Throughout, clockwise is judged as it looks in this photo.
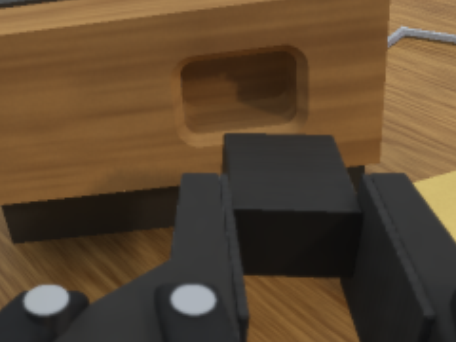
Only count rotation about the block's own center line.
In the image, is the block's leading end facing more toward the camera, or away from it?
Away
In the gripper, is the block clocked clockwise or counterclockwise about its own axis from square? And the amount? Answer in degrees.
0 degrees
